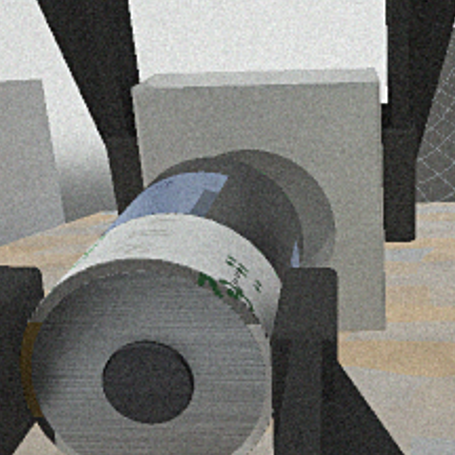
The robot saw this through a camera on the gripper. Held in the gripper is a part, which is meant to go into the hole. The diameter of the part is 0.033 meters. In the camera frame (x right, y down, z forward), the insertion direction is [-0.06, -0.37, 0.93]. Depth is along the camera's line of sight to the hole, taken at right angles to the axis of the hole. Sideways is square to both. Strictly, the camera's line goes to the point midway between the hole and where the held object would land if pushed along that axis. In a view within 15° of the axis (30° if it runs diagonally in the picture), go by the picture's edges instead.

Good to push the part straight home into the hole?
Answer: Not yet. Shift the part 0.59 cm right and 0.20 cm to the far side. Then slide it straight in.
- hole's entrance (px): (252,232)
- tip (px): (217,241)
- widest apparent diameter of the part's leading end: 175 px
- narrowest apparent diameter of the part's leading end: 161 px
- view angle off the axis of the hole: 17°
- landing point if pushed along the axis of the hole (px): (229,213)
